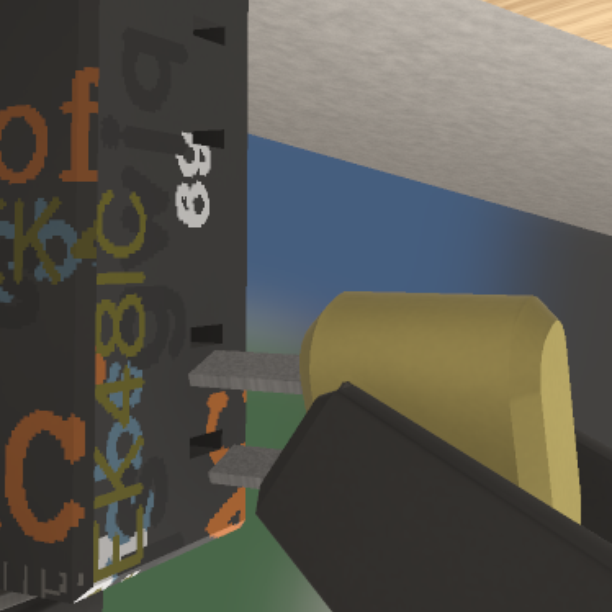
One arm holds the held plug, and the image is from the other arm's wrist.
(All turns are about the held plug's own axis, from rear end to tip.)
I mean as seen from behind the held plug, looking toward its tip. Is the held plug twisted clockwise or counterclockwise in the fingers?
counterclockwise
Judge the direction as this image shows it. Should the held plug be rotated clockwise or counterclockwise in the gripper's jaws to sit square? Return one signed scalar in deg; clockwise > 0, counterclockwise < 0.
+21
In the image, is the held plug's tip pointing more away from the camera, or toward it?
away
